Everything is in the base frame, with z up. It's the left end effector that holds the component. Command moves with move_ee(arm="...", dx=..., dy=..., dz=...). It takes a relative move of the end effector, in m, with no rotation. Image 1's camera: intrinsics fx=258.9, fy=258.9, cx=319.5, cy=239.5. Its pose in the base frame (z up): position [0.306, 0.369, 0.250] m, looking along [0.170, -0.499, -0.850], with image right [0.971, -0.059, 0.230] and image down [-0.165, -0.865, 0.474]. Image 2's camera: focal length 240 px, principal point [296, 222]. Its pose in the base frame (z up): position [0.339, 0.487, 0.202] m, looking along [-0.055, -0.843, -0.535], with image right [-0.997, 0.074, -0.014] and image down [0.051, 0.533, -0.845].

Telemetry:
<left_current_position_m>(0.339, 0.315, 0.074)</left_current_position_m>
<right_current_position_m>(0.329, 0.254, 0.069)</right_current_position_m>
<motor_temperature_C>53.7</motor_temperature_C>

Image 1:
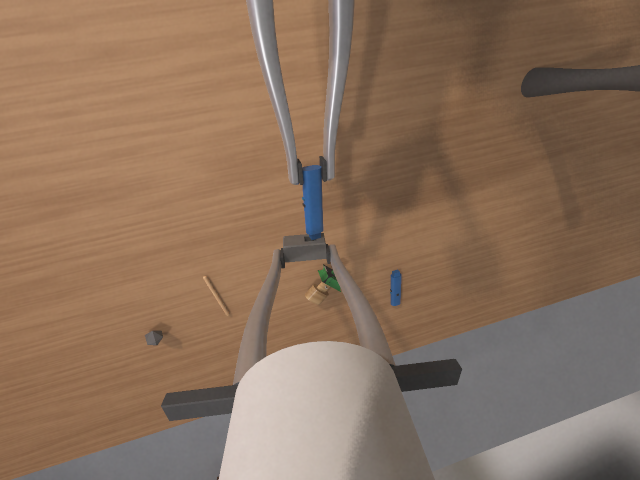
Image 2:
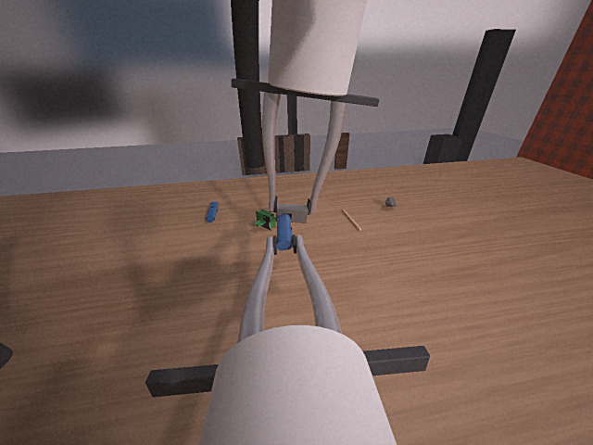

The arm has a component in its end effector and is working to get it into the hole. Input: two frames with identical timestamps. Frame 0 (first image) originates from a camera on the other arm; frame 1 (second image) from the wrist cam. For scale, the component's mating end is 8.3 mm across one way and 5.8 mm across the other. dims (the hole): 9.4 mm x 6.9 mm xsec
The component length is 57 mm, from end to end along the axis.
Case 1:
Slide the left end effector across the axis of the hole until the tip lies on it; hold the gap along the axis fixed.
move_ee(arm="left", dx=-0.004, dy=0.000, dz=0.000)

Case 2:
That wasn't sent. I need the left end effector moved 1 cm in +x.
move_ee(arm="left", dx=0.010, dy=0.000, dz=0.000)
